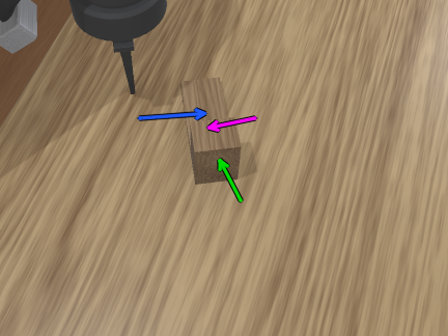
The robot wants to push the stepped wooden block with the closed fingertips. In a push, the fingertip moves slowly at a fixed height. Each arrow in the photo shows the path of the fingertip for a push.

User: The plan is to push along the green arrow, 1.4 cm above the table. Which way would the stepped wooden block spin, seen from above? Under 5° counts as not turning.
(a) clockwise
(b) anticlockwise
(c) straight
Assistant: c
